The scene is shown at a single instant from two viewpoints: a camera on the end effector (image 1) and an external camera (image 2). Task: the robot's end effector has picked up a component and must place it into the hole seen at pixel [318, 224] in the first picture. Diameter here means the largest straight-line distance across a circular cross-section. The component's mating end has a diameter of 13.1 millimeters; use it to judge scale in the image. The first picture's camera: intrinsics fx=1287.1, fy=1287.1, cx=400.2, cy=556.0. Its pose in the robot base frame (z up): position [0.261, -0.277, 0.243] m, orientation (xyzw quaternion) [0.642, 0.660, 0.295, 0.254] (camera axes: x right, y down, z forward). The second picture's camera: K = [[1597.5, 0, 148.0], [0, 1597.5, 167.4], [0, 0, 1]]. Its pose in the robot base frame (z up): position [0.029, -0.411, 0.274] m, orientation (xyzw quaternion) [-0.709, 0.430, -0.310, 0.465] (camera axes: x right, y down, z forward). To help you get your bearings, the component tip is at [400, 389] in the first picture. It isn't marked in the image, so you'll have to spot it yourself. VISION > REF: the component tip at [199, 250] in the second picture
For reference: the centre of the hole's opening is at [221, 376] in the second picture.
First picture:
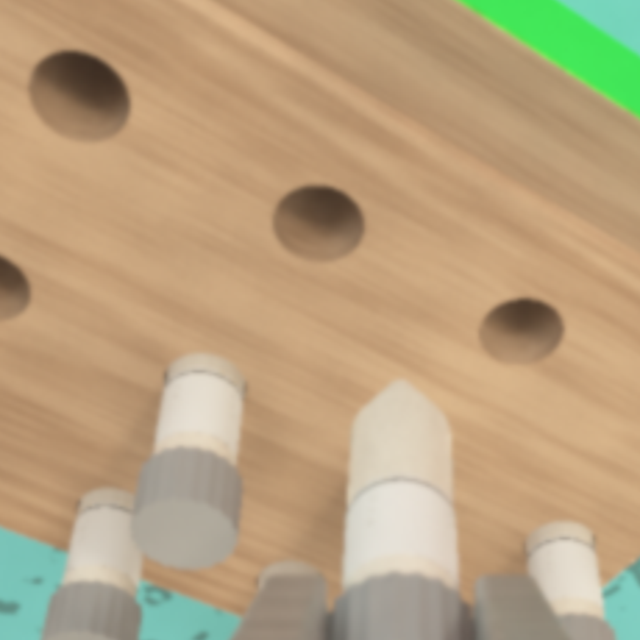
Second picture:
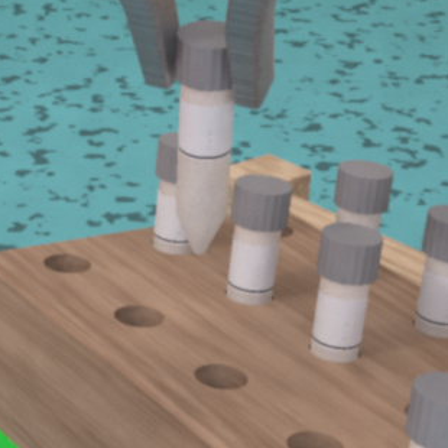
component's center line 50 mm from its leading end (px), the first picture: [400, 627]
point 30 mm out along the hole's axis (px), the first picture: [310, 354]
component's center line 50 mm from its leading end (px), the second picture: [208, 76]
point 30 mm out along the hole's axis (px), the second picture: [234, 270]
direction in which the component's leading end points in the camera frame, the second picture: [-0.03, 0.87, 0.49]
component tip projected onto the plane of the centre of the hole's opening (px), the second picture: [186, 354]
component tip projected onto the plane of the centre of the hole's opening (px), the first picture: [399, 260]
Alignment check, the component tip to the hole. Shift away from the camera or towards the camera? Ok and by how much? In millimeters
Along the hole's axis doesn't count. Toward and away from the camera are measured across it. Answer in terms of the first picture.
towards, 6.0 mm
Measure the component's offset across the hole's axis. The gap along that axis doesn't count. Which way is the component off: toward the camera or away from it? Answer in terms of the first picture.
Away from the camera, 6.0 mm.
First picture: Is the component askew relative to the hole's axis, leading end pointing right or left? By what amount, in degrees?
right, 1 deg
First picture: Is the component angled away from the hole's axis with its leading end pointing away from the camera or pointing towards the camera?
away
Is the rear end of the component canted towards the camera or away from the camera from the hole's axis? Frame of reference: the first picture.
towards
